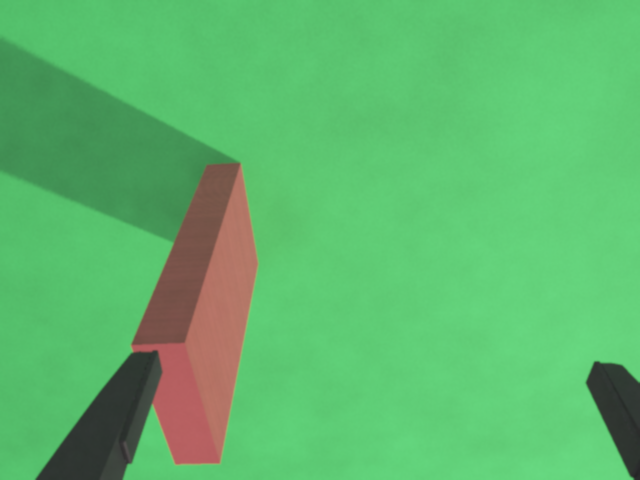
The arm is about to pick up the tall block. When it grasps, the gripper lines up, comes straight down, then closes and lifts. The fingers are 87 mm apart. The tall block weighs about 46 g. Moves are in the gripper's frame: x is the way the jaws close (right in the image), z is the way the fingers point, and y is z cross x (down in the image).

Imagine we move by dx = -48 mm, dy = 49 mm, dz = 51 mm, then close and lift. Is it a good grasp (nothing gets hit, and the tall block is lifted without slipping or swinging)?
Yes.

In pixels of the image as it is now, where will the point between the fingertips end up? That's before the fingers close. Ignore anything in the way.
(209, 350)

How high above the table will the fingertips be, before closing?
49 mm
